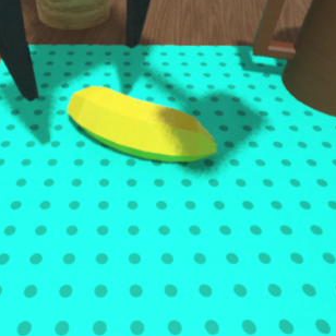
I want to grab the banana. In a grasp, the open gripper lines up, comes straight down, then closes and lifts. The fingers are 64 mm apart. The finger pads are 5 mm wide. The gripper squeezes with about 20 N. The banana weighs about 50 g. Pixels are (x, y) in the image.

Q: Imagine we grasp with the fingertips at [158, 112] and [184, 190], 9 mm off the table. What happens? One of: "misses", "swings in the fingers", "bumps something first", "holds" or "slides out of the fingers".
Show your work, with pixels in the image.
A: Way in: clear.
The fingers overlap it by 19 mm from their tips.
Width at the pads: 34 mm
Once gripped, the pads press on it about 15° from head-on.
Weight: about 50 g
Center of mass: [132, 124], 26 mm horizontally from the middle of where it's gripped
The pads can hold that.
Answer: holds
